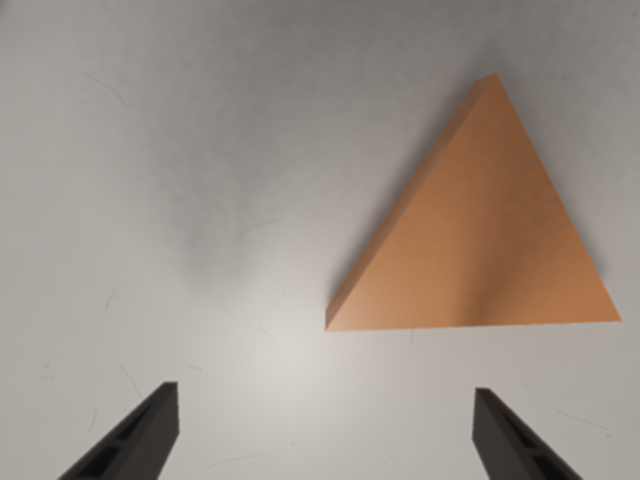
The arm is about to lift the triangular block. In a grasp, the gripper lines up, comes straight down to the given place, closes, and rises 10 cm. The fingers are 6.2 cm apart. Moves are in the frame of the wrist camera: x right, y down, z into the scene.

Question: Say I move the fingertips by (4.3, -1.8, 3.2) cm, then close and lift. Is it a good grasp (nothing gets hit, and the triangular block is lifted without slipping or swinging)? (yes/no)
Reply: no
